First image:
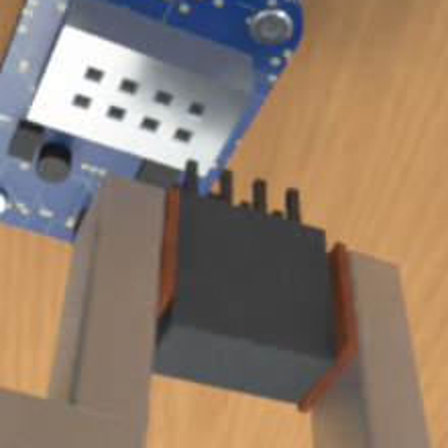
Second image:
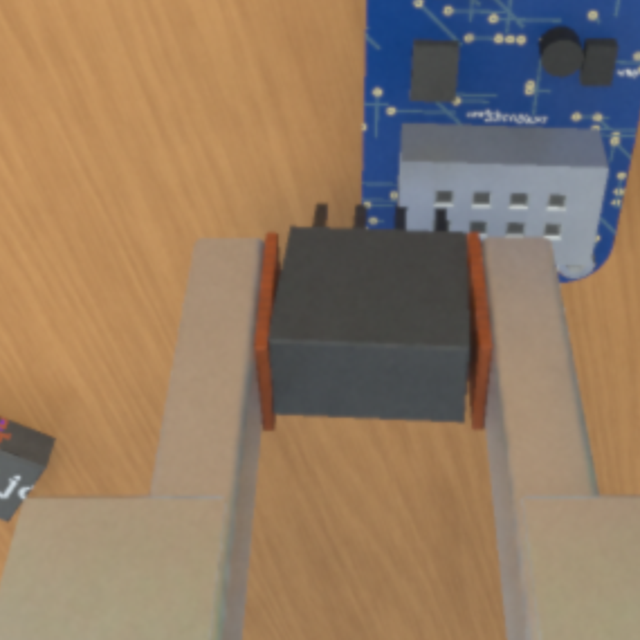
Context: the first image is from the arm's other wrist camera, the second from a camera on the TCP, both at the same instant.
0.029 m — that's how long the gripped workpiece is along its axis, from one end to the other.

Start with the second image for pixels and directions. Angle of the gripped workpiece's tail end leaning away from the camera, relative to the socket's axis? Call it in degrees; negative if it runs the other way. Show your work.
If it were straight, the gripped workpiece would be seen about 39° from end-on
It's seen about 36° from end-on
Its tail end leans 39 - 36 = 3° towards the camera, so its tip points away from the camera
Answer: -3

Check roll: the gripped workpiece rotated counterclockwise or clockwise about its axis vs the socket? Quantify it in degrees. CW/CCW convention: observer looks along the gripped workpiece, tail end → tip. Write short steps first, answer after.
Across its tip, its midline runs from x=316, y=224 to x=445, y=228
Matched to the socket, that would run from x=316, y=222 to x=445, y=230
So it's rolled about 2° counterclockwise
Answer: 2 degrees counterclockwise

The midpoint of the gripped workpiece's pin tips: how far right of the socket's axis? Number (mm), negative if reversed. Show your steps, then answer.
Tip at x=381, y=226, socket at x=499, y=215
Gap along the axis ≈ 6.9 mm
Pushed straight in, it lands at x=381, y=194
Its miss has a component of 116.0 px left
Scale that way ≈ 7.4 px/mm
Offset = 116.0 / 7.4 = 15.7 mm
Answer: -15.7

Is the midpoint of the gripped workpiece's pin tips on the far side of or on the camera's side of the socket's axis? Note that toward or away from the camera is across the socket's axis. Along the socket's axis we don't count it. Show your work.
The second image: tip at x=381, y=226, socket at x=499, y=215
The first image: tip at x=235, y=188, socket at x=139, y=106
Let g be the gap along the axis, d the offset away from the second image's camera, and s the offset to the right in the second image
s ≈ -15.7 mm
In the second image it looks -0.2 mm out along the axis: 0.63 g + 0.78 d + 0.06 s = -0.2
In the first image it looks 10.1 mm out along the axis: 0.63 g - 0.76 d - 0.15 s = 10.1
Solving: g = 6.8 mm, d = -4.5 mm
Answer: Camera's side
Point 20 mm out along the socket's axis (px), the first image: x=129, y=207
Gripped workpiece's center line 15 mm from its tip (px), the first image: x=236, y=274
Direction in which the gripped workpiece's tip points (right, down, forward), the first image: [-0.01, -0.73, 0.68]
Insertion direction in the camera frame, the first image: [0.00, -0.68, 0.74]
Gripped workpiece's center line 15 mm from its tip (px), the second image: x=374, y=300
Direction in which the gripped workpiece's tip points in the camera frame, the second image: [0.06, -0.55, 0.83]
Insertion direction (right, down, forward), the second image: [0.03, -0.60, 0.80]
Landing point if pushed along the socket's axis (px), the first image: x=234, y=156

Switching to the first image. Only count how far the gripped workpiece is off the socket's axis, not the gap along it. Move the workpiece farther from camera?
No

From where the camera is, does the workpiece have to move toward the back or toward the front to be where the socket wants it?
front

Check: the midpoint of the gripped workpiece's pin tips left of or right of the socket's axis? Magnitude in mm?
13.9 mm right

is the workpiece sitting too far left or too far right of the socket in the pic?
too far right
